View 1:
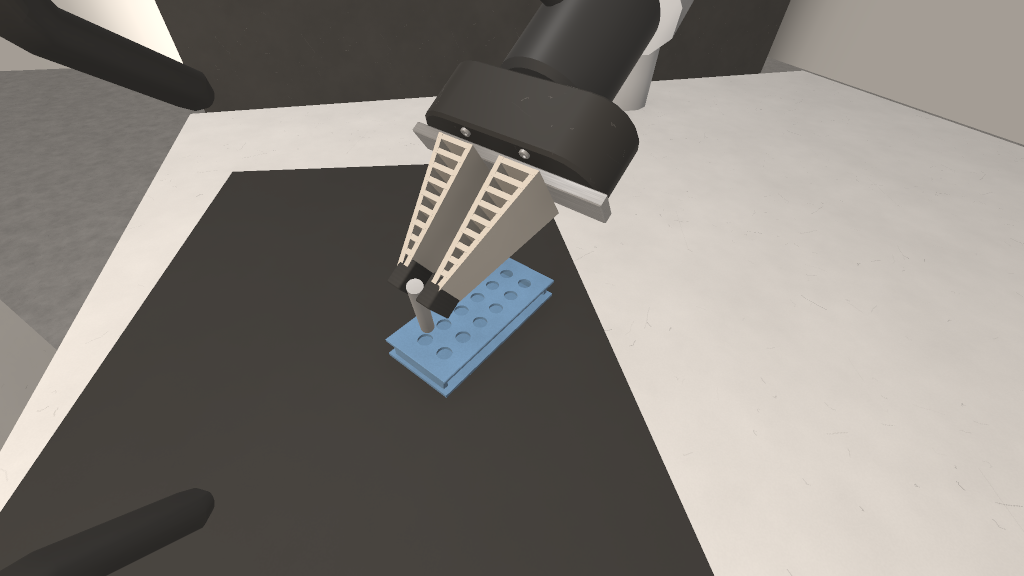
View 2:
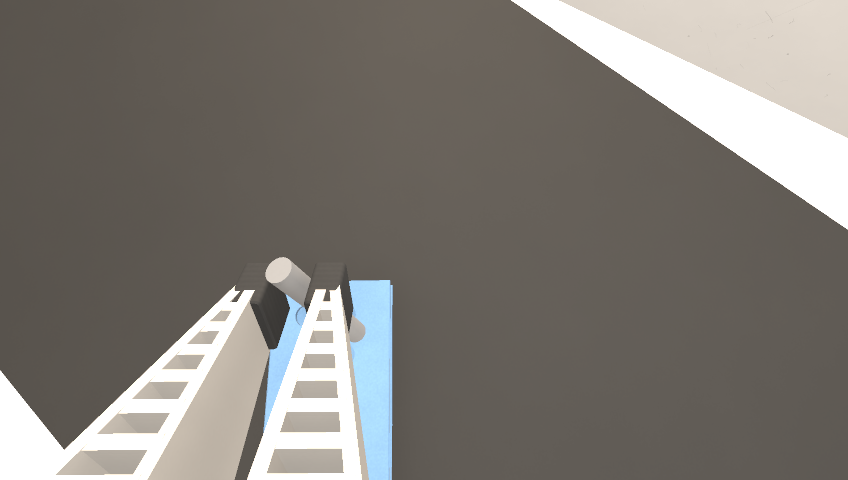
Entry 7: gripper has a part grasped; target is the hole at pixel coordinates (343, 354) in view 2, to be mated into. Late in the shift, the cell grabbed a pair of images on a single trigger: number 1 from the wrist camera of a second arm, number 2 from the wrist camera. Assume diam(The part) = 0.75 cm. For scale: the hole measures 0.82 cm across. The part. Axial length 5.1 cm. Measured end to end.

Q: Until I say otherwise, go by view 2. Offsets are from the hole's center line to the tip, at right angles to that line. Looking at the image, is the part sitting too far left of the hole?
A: No
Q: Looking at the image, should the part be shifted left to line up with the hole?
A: Yes
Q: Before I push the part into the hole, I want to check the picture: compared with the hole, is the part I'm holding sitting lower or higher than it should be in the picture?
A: higher
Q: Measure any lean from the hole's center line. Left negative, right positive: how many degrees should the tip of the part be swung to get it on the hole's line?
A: -15°
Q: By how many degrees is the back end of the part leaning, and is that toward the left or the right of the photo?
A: 15°, toward the left.
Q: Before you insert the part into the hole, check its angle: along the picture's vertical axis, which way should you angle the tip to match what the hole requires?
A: Up
